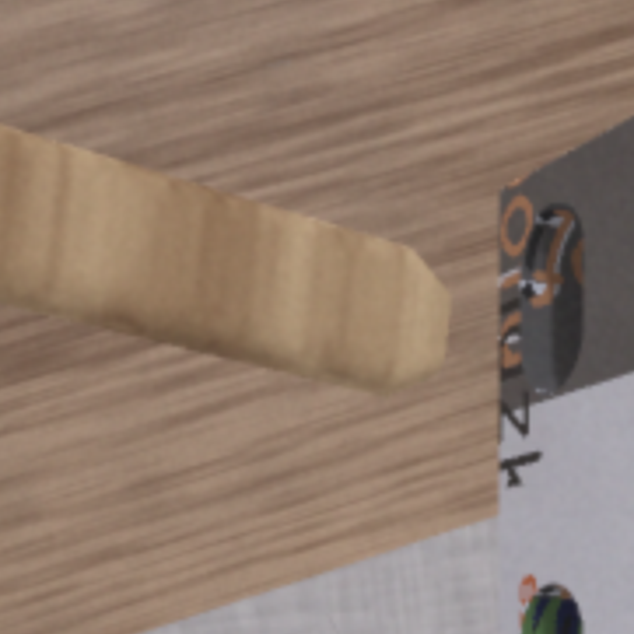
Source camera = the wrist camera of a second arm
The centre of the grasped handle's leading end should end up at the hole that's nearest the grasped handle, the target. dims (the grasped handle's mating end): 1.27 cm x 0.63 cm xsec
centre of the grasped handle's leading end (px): [437, 333]
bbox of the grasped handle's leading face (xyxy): [424, 289, 450, 377]
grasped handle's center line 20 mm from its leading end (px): [213, 272]
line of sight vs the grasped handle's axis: 64°
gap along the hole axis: 11.4 mm
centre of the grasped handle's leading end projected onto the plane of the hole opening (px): [550, 350]
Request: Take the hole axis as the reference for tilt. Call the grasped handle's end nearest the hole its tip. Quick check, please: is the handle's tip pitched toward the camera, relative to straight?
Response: Yes
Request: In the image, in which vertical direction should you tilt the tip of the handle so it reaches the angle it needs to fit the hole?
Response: Up
